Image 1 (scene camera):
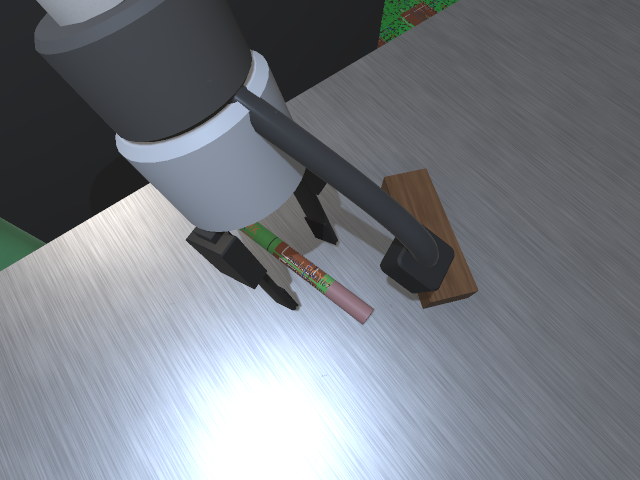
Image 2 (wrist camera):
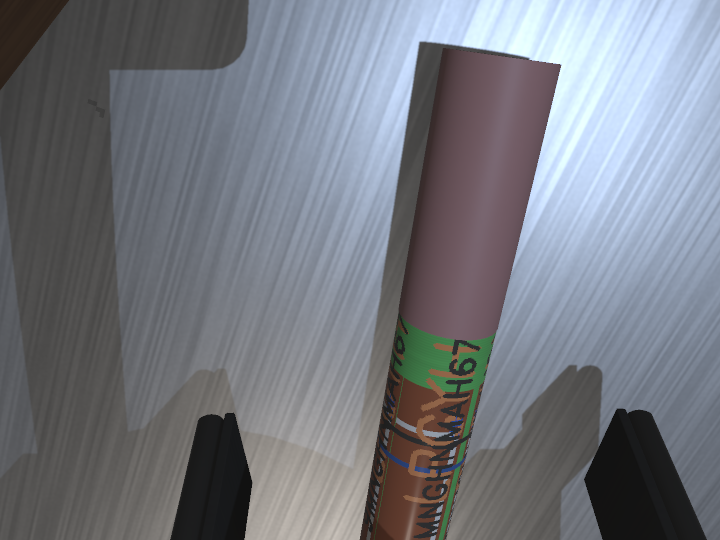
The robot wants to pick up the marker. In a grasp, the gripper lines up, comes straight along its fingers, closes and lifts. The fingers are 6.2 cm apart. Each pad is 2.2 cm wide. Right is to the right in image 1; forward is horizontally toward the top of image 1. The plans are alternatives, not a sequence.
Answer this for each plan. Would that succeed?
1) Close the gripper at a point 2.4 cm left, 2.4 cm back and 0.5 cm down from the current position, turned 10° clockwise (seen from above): No.
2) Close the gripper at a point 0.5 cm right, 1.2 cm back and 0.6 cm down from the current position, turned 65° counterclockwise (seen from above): No.
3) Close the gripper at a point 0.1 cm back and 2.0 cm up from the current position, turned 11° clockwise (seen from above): No.
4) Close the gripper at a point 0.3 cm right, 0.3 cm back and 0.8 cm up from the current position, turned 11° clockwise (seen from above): No.
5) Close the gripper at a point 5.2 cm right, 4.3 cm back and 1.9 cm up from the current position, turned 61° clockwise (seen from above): No.
